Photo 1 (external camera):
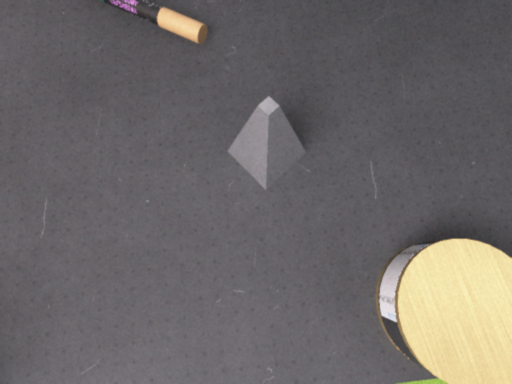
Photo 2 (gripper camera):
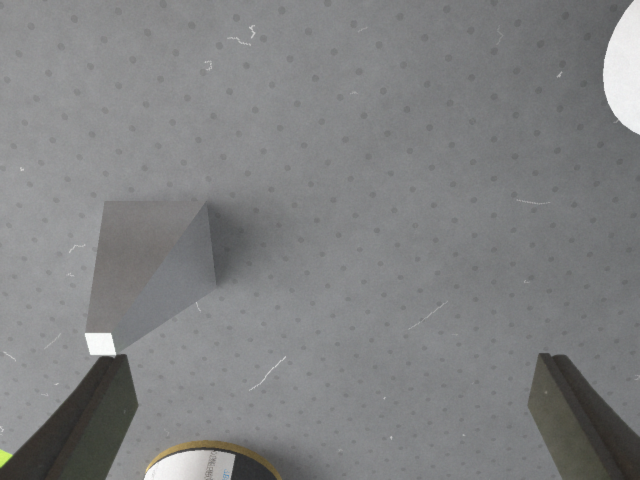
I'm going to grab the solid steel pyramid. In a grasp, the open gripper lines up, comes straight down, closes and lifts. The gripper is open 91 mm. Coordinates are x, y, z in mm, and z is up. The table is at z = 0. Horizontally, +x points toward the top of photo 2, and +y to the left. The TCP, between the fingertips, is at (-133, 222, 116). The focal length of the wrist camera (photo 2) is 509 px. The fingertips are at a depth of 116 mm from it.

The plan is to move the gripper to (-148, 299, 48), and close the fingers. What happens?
It's held firmly, and lifts cleanly.
